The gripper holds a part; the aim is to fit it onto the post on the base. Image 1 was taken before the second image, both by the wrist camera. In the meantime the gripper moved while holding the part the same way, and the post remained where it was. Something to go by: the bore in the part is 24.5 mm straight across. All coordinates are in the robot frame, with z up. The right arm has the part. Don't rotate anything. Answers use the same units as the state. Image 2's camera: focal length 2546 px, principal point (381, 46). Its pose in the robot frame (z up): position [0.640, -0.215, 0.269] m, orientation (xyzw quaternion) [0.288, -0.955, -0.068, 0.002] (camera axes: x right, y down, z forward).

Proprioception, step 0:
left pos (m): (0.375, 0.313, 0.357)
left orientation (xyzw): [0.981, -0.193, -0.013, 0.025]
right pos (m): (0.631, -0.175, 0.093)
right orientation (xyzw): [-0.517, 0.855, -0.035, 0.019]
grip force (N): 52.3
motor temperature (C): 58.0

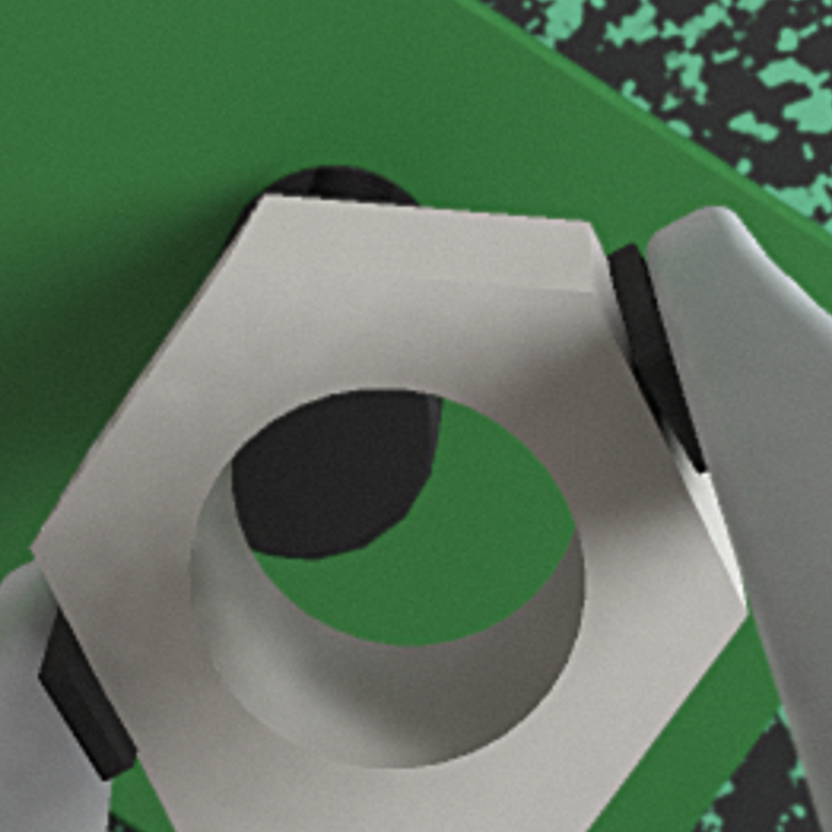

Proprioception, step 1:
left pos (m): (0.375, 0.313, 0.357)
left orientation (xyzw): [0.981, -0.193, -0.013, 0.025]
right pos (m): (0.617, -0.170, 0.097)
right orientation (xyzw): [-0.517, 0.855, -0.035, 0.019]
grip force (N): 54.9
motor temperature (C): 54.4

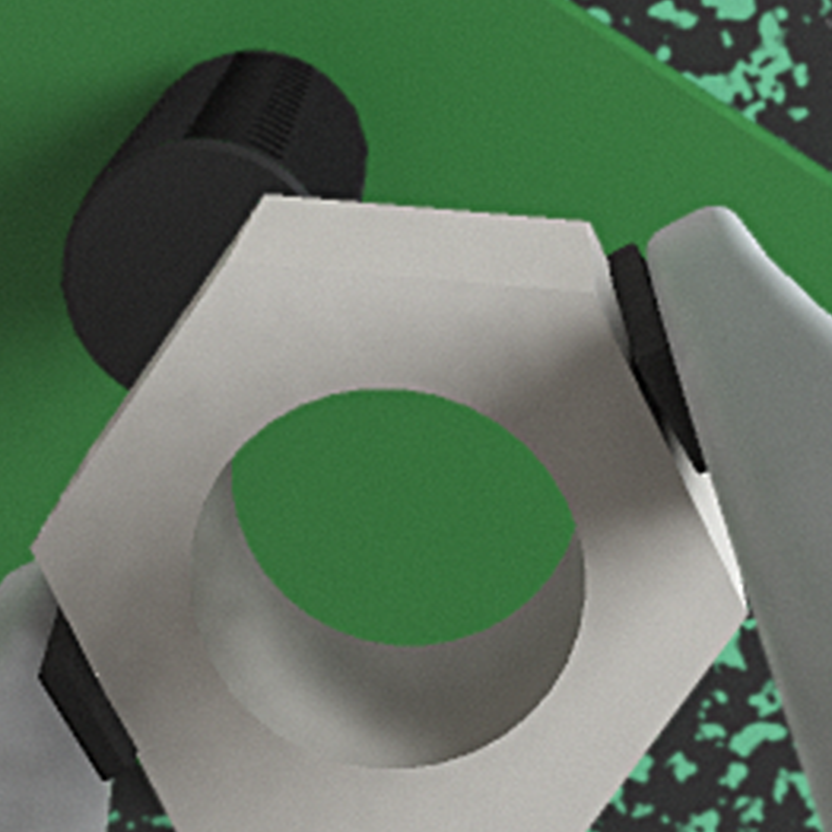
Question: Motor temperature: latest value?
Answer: 54.4 C
